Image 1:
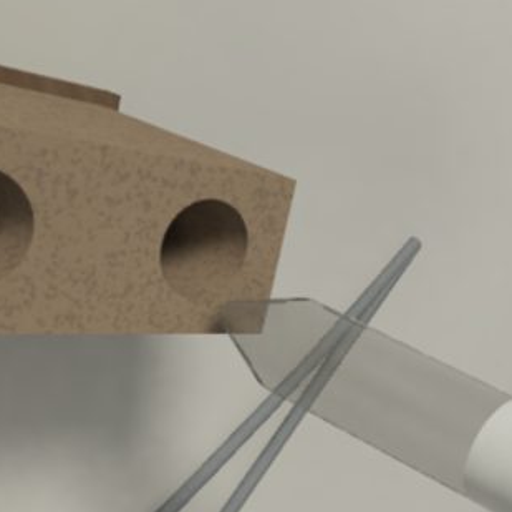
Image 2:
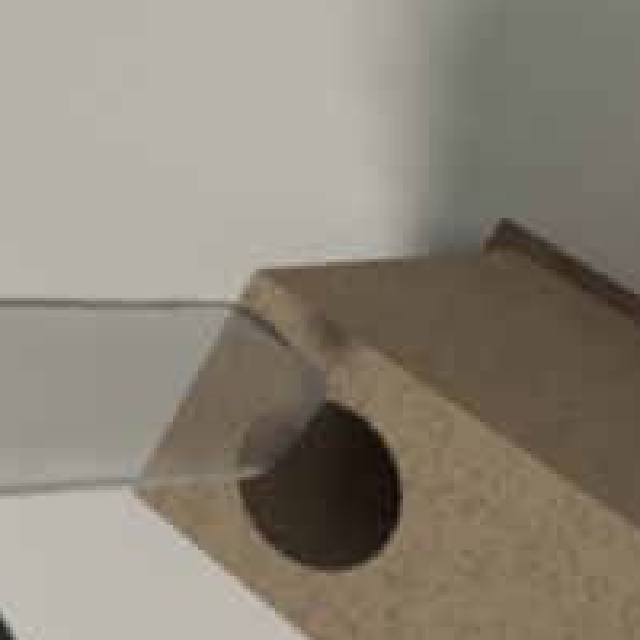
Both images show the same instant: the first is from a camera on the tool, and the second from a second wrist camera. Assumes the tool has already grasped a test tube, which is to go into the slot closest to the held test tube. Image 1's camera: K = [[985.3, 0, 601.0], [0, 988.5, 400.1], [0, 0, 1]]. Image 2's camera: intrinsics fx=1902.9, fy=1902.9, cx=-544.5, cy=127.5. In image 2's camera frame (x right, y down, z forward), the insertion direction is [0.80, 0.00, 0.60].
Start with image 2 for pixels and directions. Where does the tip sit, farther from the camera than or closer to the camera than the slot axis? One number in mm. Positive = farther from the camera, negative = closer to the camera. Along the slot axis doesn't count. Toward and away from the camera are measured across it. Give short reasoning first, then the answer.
Image 2: tip at [309, 386], slot at [316, 483]
Image 1: tip at [228, 312], slot at [205, 249]
Let g be the gap along the axis, d the offset away from image 2's camera, and s the offset downward in image 2
s ≈ -9.3 mm
In image 2 it looks -2.0 mm out along the axis: 0.51 g + 0.86 d + 0.04 s = -2.0
In image 1 it looks 8.1 mm across the axis (down is positive): -0.89 d - 0.46 s = 8.1
Solving: g = 4.0 mm, d = -4.3 mm
=> -4.3

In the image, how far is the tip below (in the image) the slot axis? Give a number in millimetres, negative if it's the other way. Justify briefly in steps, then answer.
Tip at [309, 386], slot at [316, 483]
Gap along the axis ≈ 4.0 mm
Pushed straight in, it lands at [330, 383]
Its miss has a component of 96.7 px up in the image
Scale that way ≈ 10.39 px/mm
Offset = 96.7 / 10.39 = 9.3 mm
=> -9.3

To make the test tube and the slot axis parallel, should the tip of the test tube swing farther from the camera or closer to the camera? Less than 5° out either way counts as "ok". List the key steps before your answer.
If it were straight, the test tube would be seen about 30° from end-on
It's seen about 31° from end-on
Its tail end leans 31 - 30 = 1° farther from the camera, so its tip points closer to the camera
=> ok

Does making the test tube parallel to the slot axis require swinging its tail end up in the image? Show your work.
Tip at [309, 386]
30 mm back along its center line: [119, 392]
If it were straight, that would be at [127, 413]
The difference has a component of 22.4 px up in the image
At about 11.54 px/mm, that's 22.4 / 11.54 = 1.9 mm
Its tail end leans asin(1.9 / 30) = 4° that way, so its tip points down in the image
=> no
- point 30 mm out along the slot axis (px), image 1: [333, 307]
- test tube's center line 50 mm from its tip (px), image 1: [458, 430]
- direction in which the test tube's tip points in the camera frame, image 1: [-0.84, -0.39, 0.37]
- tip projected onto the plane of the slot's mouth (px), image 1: [212, 304]

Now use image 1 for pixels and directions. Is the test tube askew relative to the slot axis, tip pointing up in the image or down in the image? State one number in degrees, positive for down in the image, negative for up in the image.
-1

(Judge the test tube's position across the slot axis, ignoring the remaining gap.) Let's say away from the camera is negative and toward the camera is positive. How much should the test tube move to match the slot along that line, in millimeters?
+6.5 mm

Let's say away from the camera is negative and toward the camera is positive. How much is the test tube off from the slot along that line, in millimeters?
-6.5 mm
